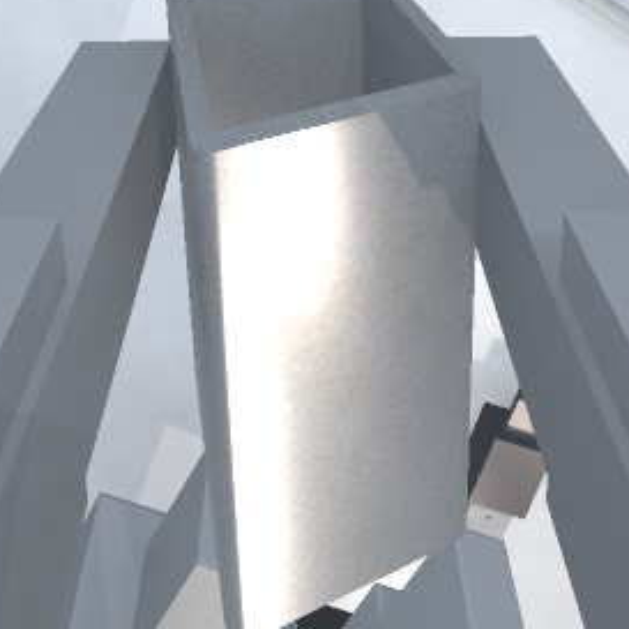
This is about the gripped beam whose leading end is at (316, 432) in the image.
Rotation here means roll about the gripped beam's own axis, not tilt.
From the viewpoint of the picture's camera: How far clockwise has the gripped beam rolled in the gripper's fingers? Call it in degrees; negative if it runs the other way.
-17
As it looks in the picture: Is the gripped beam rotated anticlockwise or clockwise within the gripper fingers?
Anticlockwise
